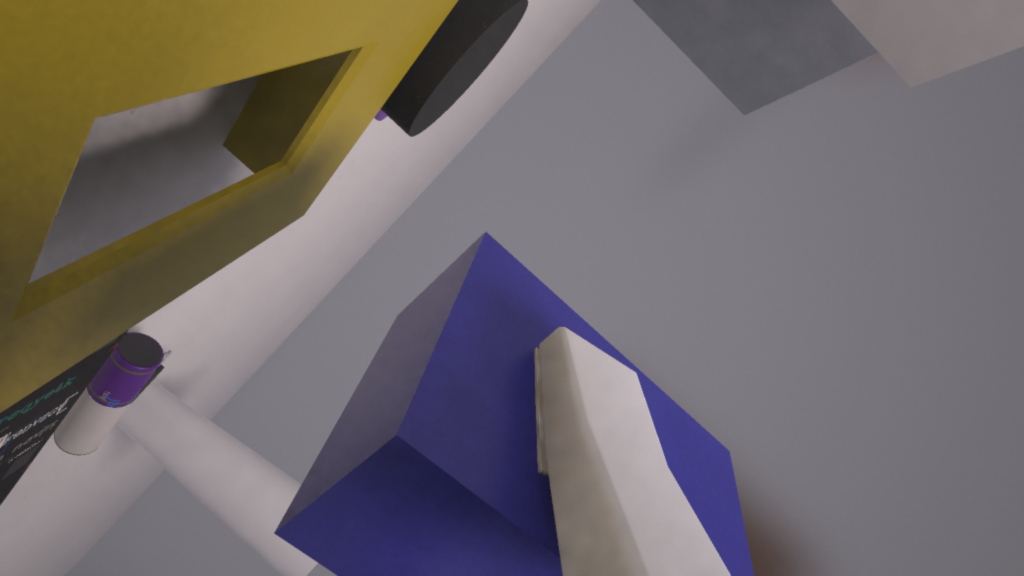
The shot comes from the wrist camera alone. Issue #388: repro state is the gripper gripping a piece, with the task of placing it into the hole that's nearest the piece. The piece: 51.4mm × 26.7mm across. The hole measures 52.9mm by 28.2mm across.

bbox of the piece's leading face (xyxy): [273, 231, 485, 533]
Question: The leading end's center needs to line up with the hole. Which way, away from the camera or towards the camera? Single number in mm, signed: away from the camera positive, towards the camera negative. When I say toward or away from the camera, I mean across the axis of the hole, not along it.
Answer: -5.0
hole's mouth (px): x=229, y=155
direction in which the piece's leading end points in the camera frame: [-0.73, -0.64, -0.24]
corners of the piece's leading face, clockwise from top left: x=397, y=315, x=485, y=231, x=396, y=434, x=273, y=533
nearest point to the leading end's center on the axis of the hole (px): x=425, y=329
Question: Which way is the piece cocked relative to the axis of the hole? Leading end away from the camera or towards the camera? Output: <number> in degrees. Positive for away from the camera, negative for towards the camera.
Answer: -6.6
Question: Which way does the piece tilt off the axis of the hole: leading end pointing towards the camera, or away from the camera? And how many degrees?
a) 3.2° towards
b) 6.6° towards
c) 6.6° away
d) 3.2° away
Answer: b
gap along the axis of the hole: 36.5 mm
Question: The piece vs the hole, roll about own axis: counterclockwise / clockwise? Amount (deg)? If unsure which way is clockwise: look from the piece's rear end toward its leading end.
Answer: 2.4° clockwise
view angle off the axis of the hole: 72.4°
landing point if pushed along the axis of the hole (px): x=208, y=192
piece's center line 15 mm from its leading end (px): x=470, y=415
